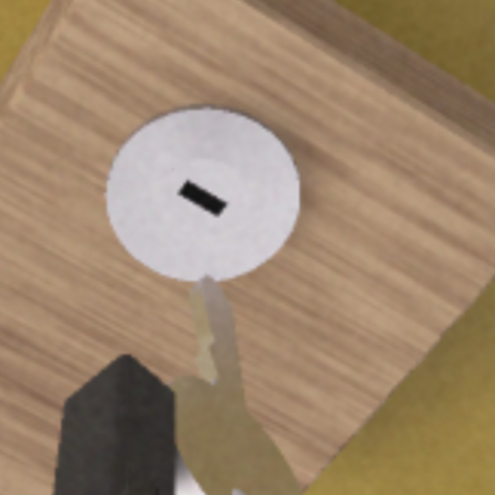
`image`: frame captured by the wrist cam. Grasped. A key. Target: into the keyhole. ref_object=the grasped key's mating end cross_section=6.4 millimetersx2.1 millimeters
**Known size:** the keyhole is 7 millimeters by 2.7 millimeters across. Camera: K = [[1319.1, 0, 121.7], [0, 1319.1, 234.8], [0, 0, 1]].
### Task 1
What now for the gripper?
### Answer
Tilt the key's rear end 3 degrees to the left and 4 degrees nearer to the camera, pivoting on its tip. Turn it 13 degrees anticlockwise, as seen from its rear end. Then guide it straight in.
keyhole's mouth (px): (202, 198)
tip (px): (206, 283)
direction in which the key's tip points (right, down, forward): [-0.01, -0.54, 0.84]
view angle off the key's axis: 35 degrees
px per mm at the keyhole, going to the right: 7.2
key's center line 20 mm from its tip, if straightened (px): (209, 374)
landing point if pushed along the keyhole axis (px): (203, 197)
